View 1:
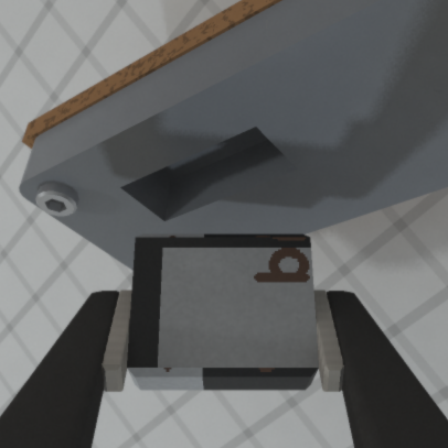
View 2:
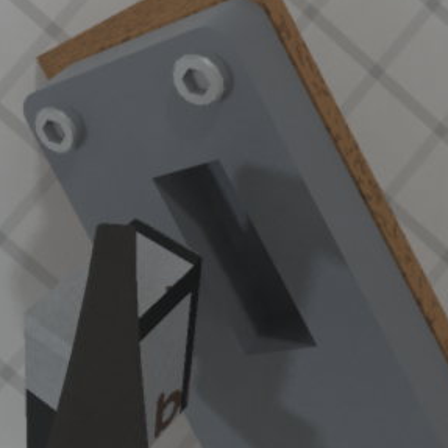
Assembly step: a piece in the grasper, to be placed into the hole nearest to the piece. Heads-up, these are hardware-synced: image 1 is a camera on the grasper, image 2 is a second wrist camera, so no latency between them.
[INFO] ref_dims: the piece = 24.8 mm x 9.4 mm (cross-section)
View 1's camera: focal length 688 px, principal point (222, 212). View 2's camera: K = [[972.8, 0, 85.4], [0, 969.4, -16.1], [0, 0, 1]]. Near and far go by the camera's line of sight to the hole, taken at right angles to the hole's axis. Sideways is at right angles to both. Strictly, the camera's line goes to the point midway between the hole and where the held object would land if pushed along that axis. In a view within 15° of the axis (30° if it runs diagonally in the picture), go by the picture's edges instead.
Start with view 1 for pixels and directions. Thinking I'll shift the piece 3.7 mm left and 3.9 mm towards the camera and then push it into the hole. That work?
No. Tilt the piece's rear end 5.6 degrees left and 8.0 degrees towards the camera, pivoting on its leading end. Roll it 37.8 degrees counterclockwise, as seen from its rear end. Then make that move, and guide it straight in.

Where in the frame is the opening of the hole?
(205, 178)

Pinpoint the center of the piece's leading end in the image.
(222, 244)

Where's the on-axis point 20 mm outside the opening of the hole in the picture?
(190, 294)

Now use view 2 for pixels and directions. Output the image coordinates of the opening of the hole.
(232, 260)

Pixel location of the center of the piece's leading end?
(166, 309)

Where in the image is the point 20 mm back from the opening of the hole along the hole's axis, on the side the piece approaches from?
(157, 362)

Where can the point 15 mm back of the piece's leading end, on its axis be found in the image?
(85, 390)

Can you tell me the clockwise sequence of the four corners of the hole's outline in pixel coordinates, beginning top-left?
(151, 178), (218, 159), (317, 346), (246, 355)

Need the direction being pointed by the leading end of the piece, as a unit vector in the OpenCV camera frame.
[0.65, -0.36, 0.67]

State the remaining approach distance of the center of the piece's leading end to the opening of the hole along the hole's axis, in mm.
9.0 mm

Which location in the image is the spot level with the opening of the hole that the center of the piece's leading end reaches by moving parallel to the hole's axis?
(199, 268)

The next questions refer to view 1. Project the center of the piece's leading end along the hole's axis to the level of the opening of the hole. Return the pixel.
(227, 196)
